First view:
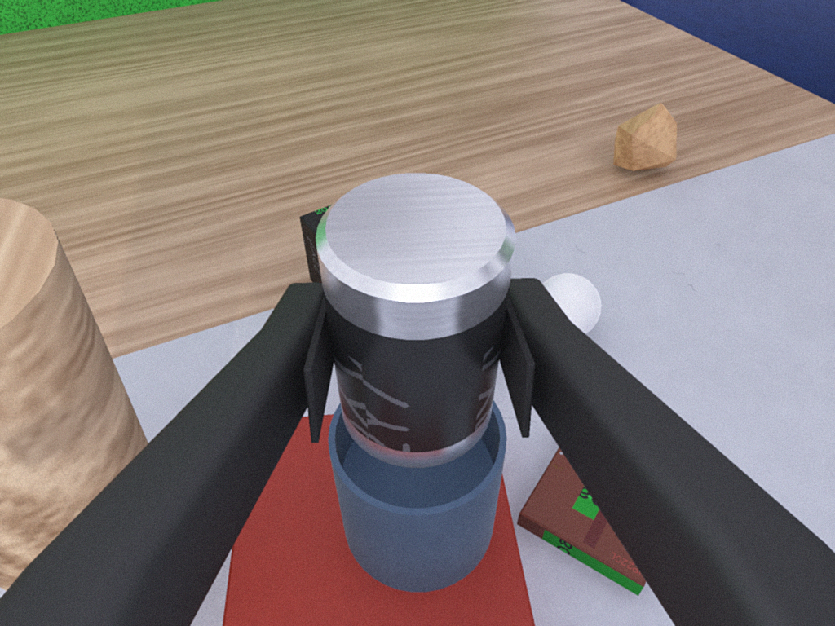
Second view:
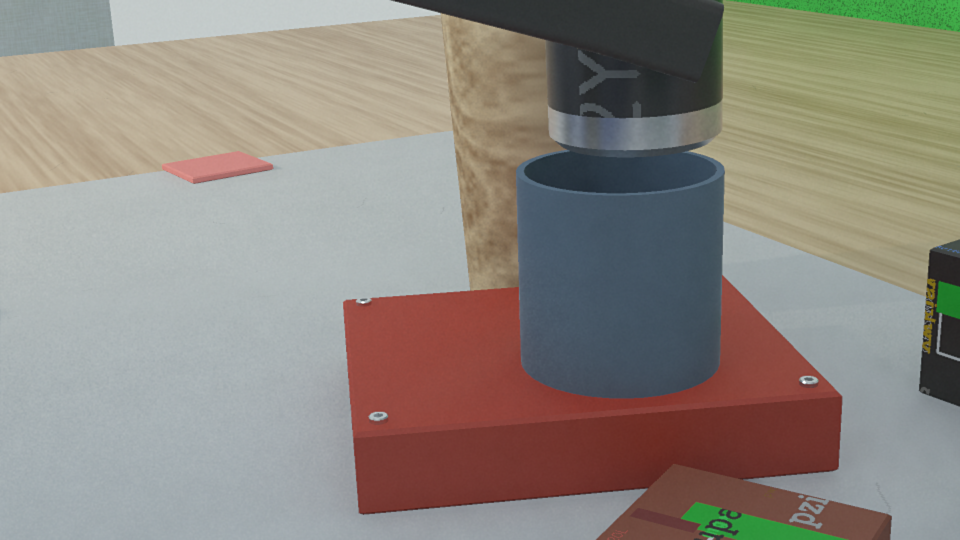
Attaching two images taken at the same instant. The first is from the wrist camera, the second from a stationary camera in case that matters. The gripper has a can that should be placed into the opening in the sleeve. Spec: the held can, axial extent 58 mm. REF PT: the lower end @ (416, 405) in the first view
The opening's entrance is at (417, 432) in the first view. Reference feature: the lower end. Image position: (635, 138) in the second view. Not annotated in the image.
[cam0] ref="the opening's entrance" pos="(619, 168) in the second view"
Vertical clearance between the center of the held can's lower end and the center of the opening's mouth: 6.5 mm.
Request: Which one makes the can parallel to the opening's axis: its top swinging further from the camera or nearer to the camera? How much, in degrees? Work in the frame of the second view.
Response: 0.6° further

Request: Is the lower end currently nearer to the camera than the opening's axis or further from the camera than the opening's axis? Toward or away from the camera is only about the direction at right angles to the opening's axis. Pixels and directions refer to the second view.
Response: further

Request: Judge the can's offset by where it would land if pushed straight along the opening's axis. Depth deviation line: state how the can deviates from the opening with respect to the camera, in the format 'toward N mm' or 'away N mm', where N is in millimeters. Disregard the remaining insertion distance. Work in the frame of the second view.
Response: away 1 mm

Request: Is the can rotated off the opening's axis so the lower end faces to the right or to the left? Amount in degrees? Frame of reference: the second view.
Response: 1.2° right

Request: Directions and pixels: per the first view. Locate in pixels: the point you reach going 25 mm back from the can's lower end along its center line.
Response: (416, 340)

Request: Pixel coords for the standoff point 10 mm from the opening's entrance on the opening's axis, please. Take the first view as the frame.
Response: (417, 408)

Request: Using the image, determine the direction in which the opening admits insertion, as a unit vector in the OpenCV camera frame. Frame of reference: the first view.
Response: [0.01, 0.71, 0.70]

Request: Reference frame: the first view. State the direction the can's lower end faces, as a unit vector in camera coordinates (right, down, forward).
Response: [0.00, 0.70, 0.72]

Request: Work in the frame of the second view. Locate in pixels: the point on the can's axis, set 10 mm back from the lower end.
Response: (634, 93)

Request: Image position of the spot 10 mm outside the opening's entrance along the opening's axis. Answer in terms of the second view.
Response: (619, 123)

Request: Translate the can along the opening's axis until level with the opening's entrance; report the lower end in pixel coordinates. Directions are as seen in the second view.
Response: (635, 168)

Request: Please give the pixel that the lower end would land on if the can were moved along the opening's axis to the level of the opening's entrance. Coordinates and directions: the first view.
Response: (416, 421)

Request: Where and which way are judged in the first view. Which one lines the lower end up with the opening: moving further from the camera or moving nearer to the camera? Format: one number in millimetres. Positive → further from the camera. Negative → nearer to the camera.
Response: -3

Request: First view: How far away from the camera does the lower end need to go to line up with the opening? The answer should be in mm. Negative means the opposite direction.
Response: -3
